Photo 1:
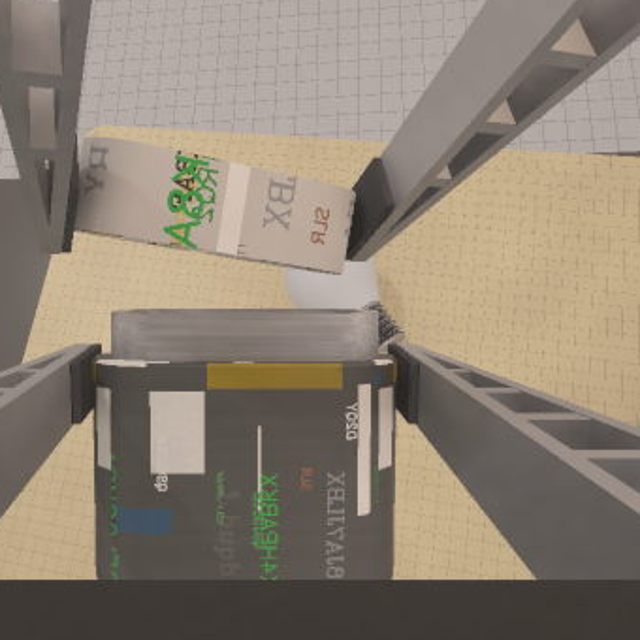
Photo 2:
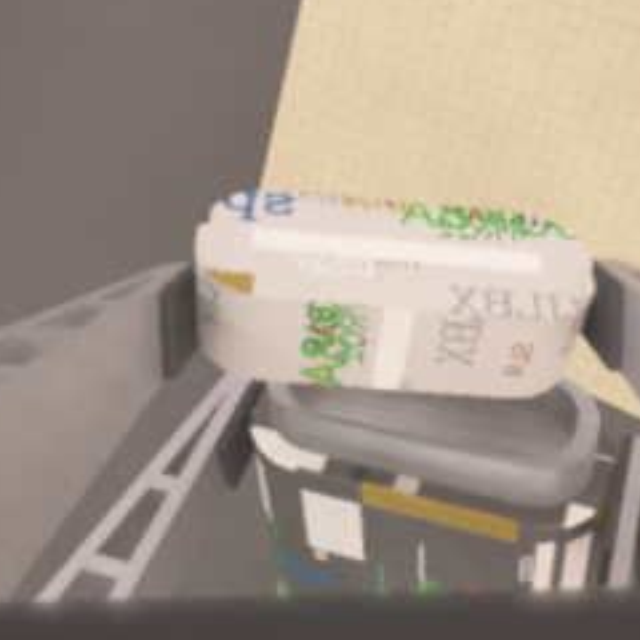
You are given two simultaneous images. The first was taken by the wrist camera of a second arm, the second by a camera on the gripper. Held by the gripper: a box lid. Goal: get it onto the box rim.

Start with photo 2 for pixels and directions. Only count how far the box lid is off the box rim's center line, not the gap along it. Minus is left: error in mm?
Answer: -6.6 mm
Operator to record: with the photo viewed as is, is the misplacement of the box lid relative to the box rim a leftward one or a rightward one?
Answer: Leftward
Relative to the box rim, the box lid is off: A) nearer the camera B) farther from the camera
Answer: B
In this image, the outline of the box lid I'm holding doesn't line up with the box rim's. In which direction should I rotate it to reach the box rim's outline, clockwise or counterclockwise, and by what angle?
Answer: Clockwise, 19°.
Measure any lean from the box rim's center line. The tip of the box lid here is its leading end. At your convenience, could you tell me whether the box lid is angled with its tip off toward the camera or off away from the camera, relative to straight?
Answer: Away
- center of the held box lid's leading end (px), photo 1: x=211, y=253
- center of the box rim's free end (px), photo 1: x=244, y=311
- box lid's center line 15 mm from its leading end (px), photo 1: x=222, y=180
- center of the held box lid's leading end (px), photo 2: x=386, y=333
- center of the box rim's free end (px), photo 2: x=429, y=393
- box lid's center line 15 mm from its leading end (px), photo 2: x=398, y=262
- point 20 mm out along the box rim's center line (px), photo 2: x=429, y=301
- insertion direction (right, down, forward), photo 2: [0.00, 0.78, 0.62]
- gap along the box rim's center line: 11.8 mm
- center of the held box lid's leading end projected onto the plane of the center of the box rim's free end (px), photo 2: x=388, y=385
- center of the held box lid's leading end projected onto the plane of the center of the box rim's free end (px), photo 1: x=211, y=311
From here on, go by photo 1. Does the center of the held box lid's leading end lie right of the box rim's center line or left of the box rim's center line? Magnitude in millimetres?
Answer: left, 6.9 mm
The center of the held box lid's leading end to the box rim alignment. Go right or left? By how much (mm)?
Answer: right, 6.9 mm
